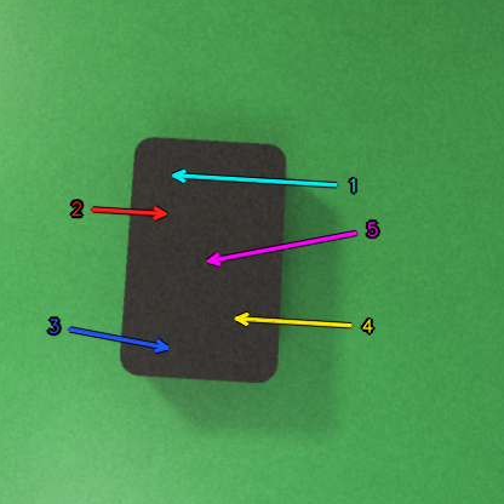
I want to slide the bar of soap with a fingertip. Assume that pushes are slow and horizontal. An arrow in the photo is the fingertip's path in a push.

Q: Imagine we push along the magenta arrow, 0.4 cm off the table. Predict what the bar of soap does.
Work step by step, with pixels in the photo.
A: The push goes from [355, 233] to [209, 261].
In the photo, it goes mostly left.
The center of mass is at [203, 260].
The push's line passes through the center of mass.
Pushing left, through the center of mass, slides it with almost no turn.
Answer: It slides along with almost no turn.
